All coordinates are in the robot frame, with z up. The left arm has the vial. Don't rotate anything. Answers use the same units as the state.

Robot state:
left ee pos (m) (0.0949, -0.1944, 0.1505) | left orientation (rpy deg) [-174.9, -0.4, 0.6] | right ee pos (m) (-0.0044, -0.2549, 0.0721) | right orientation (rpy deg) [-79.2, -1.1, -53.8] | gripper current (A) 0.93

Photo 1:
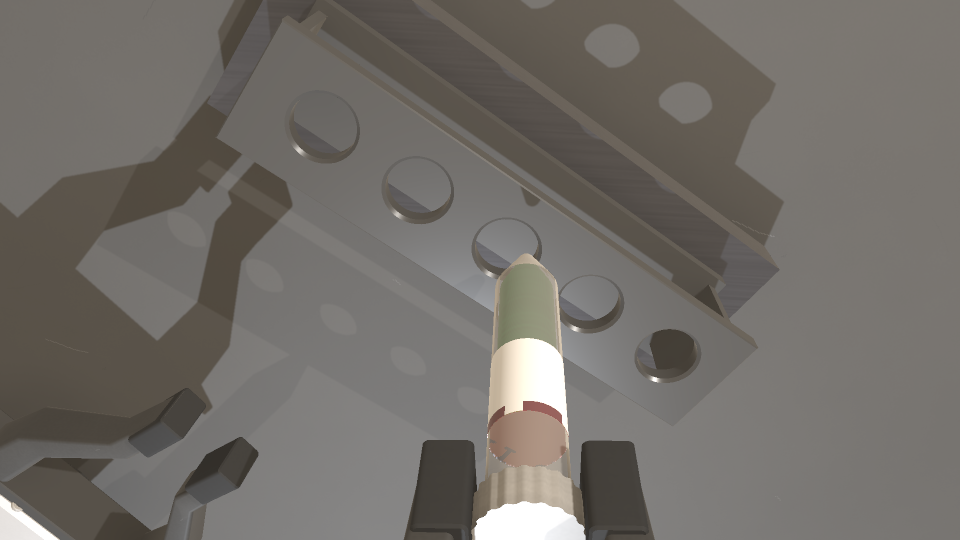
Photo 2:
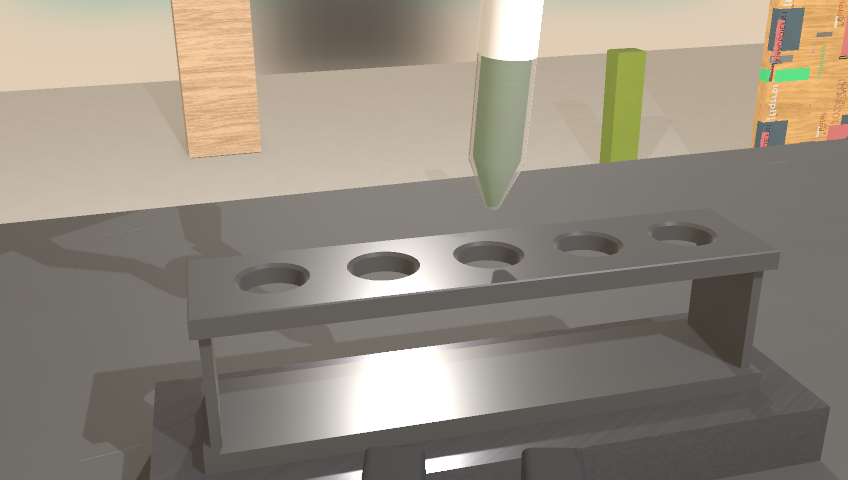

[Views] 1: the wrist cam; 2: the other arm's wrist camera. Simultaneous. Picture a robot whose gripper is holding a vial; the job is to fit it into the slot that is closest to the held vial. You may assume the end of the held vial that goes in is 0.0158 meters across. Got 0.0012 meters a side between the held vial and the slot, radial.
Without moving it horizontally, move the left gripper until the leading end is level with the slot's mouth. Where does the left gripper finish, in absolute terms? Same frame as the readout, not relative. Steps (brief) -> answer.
Now at (0.0949, -0.1944, 0.1505)
Move by (0.0000, 0.0000, -0.0119)
x: 0.0949 + 0.0000 = 0.0949
y: -0.1944 + 0.0000 = -0.1944
z: 0.1505 - 0.0119 = 0.1386
Final answer: (0.0949, -0.1944, 0.1386)
